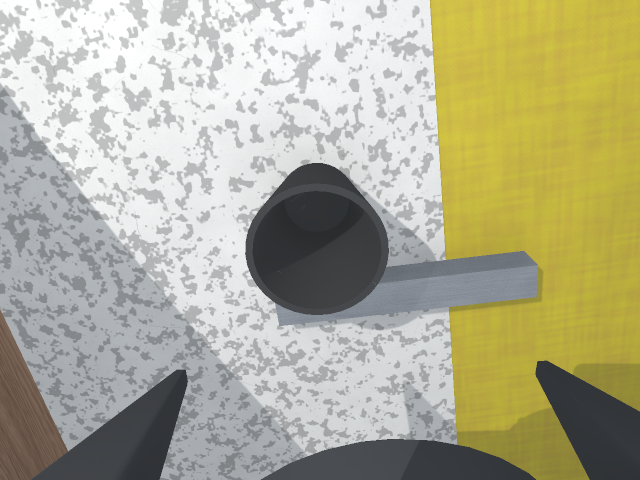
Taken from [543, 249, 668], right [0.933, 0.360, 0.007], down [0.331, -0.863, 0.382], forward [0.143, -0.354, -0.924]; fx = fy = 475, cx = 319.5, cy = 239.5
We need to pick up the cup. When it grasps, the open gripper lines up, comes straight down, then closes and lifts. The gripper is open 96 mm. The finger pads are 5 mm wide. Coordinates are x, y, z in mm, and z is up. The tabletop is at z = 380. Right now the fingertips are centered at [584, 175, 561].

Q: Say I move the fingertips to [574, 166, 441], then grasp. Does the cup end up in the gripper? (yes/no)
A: yes

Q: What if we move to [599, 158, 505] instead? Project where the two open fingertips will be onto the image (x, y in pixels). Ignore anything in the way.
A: [247, 330] and [486, 324]
